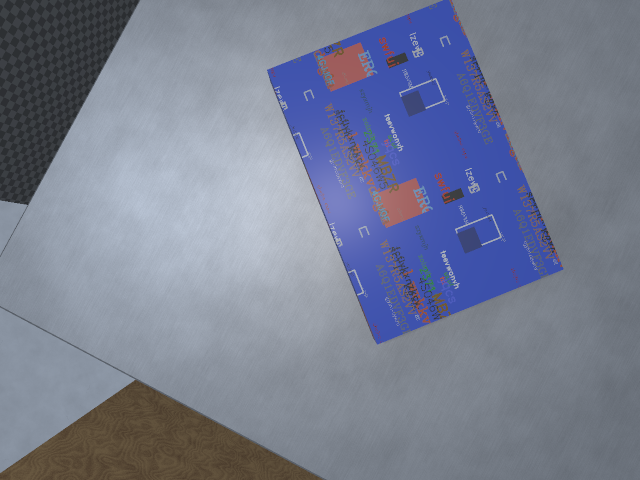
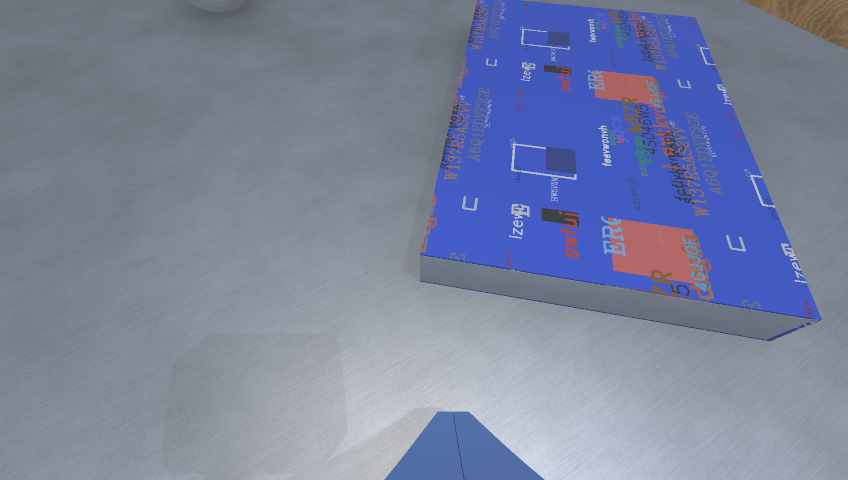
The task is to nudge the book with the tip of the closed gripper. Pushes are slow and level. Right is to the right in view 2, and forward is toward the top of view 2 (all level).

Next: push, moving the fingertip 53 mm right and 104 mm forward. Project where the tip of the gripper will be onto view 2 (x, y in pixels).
(556, 180)

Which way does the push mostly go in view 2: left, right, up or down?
up

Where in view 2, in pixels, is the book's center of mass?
(585, 122)

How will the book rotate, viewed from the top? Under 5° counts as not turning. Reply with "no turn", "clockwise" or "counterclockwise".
no turn

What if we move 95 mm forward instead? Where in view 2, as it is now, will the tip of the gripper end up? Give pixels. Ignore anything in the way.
(443, 193)

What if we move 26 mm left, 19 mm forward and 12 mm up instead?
(368, 354)

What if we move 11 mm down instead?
(450, 431)

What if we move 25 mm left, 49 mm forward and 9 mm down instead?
(383, 294)

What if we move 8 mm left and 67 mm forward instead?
(427, 247)
